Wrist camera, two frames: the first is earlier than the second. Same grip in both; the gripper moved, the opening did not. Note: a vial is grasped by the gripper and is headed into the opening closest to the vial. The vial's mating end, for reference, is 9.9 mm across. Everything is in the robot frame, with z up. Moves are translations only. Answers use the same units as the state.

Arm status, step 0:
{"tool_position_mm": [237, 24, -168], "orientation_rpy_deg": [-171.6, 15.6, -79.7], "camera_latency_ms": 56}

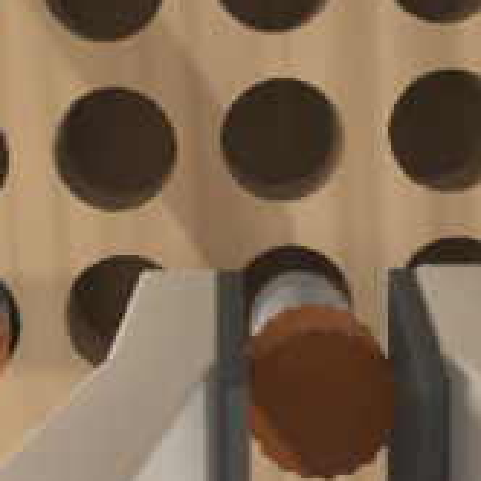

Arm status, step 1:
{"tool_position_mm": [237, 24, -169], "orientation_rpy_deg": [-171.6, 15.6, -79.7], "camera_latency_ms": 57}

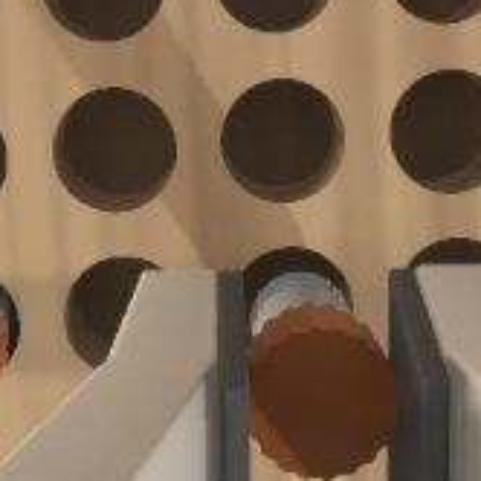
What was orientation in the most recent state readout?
[-171.6, 15.6, -79.7]

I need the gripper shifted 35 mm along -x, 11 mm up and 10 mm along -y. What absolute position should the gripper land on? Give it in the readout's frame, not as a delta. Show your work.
Now at [237, 24, -169]
Move by [-35, -10, 11]
x: 237 - 35 = 202
y: 24 - 10 = 14
z: -169 + 11 = -158
So: [202, 14, -158]

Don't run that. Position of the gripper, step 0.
[237, 24, -168]
